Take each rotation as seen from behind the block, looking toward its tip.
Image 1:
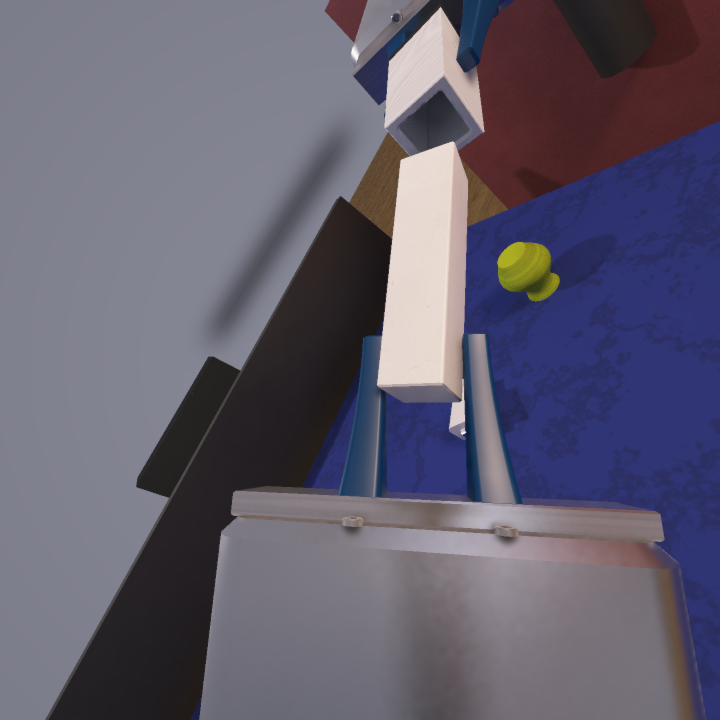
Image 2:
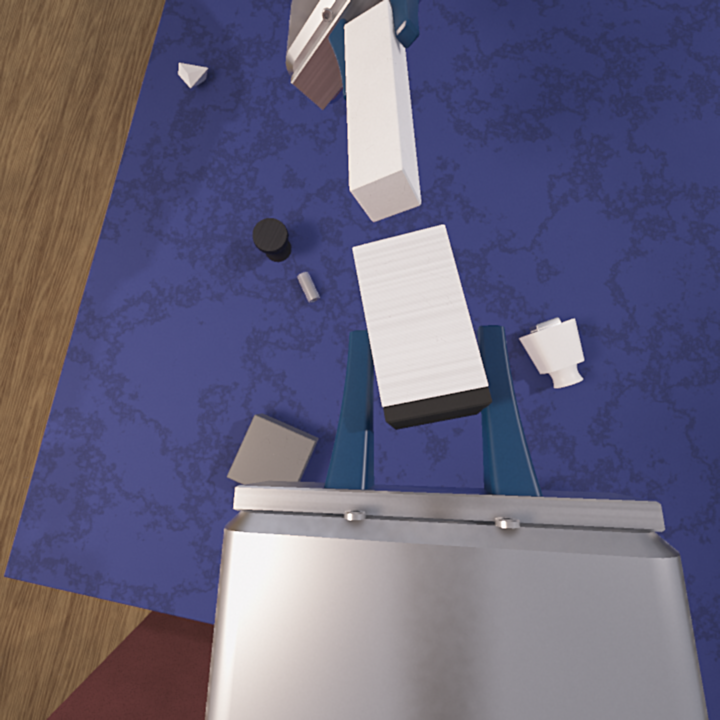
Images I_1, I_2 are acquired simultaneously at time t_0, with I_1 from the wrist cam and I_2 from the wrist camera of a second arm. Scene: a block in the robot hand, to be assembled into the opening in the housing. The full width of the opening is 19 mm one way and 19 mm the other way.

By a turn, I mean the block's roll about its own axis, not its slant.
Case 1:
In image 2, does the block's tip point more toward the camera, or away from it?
Toward
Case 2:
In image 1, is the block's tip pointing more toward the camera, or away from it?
Away
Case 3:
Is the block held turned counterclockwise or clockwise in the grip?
Counterclockwise
